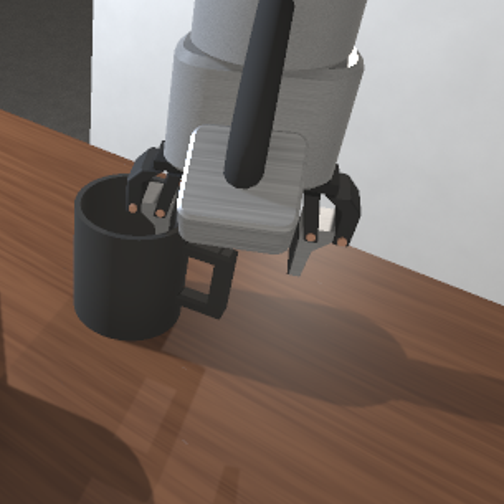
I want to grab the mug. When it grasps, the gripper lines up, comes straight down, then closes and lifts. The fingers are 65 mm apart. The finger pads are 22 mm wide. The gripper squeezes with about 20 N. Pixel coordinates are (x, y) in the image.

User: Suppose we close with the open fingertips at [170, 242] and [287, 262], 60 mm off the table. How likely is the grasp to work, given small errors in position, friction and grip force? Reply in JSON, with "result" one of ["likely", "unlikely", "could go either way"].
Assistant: {"result": "could go either way"}
